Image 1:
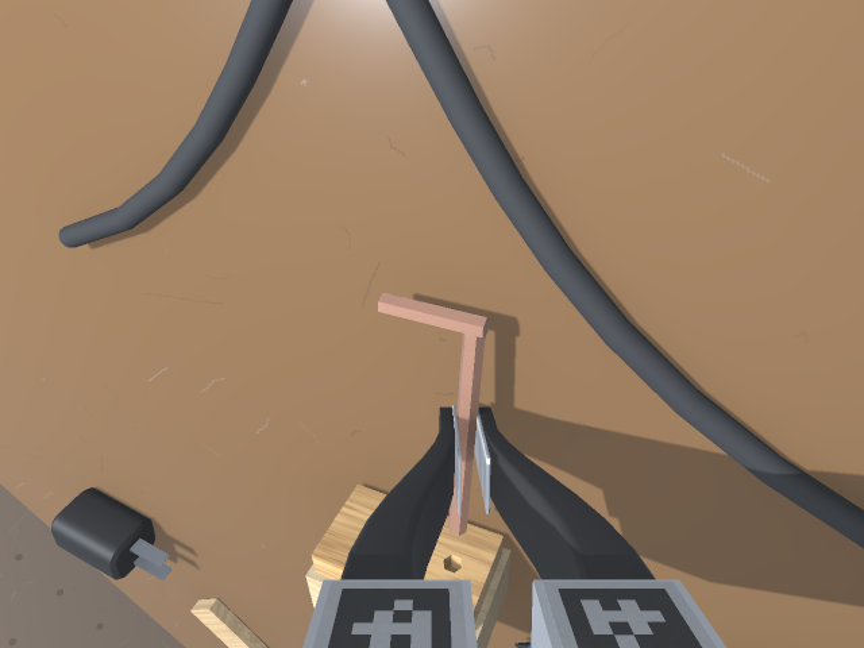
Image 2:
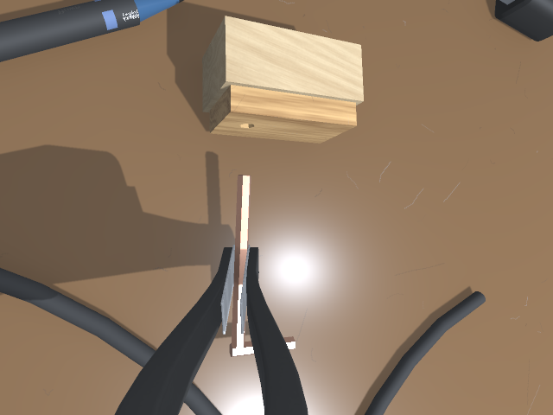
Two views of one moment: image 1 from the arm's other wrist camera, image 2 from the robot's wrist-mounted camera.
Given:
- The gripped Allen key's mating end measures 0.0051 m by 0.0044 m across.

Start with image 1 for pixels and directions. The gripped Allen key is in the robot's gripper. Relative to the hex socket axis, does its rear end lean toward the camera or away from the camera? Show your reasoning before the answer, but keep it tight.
If it were straight, the gripped Allen key would be seen about 35° from end-on
It's seen about 42° from end-on
Its rear end leans 42 - 35 = 7° away from the camera, so its tip points toward the camera
Answer: away
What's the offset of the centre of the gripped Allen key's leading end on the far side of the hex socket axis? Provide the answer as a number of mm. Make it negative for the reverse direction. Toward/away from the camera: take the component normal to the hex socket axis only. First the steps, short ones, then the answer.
Image 1: tip at [457, 529], hex socket at [452, 563]
Image 2: tip at [244, 175], hex socket at [247, 125]
Let g be the gap along the axis, d the offset away from image 1's camera, and s the offset to the right in image 1
s ≈ 1.3 mm
In image 1 it looks 8.5 mm out along the axis: 0.53 g + 0.85 d - 0.01 s = 8.5
In image 2 it looks 17.3 mm out along the axis: 0.96 g + 0.29 d + 0.01 s = 17.3
Solving: g = 18.5 mm, d = -1.5 mm
Answer: -1.5
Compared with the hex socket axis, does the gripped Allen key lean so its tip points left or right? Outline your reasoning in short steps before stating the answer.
Tip at [457, 529]
50 mm back along its center line: [470, 374]
If it were straight, that would be at [457, 390]
The difference has a component of 13.9 px right
At about 4.54 px/mm, that's 13.9 / 4.54 = 3.1 mm
Its rear end leans asin(3.1 / 50) = 4° that way, so its tip points left
Answer: left
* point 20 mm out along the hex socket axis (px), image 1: [452, 520]
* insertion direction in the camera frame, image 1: [0.03, 0.80, 0.60]
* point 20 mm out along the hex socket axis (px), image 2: [248, 179]
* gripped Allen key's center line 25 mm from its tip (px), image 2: [241, 244]
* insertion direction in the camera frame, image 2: [-0.03, -1.00, 0.09]
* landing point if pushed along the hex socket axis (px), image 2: [243, 124]
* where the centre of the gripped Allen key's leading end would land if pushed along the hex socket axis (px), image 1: [457, 568]
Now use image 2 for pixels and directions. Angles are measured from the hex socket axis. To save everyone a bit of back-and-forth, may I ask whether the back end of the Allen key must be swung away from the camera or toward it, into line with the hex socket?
Toward
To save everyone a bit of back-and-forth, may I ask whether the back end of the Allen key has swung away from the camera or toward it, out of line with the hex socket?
Away
